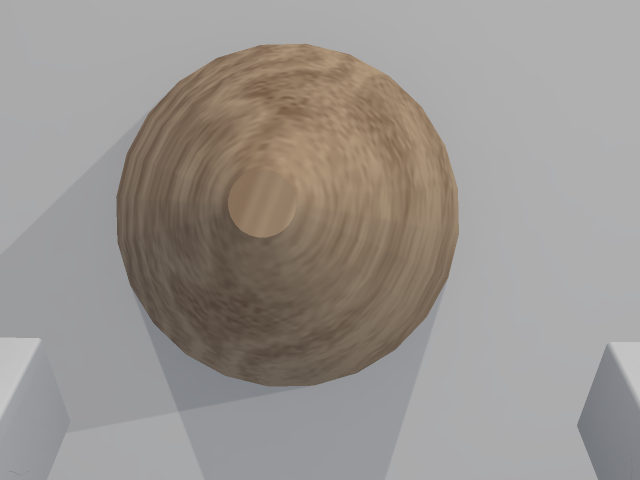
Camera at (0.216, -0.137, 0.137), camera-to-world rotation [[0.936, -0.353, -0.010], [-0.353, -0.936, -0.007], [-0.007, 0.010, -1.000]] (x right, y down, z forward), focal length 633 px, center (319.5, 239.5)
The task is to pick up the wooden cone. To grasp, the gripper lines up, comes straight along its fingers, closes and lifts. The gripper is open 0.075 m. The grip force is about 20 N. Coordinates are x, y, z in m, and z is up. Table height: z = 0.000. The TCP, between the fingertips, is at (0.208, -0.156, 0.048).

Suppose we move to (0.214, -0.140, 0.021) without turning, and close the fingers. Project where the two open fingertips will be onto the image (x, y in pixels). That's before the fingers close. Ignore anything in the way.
(119, 255) and (527, 258)

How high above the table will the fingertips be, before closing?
0.021 m

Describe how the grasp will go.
It slips out of the fingers as they lift.

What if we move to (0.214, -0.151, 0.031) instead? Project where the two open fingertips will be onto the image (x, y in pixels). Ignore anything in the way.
(117, 317) and (565, 320)

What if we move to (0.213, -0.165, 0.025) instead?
(153, 388) and (577, 391)

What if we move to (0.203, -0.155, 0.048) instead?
(17, 389) and (551, 393)

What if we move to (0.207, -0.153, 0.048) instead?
(41, 363) and (571, 367)
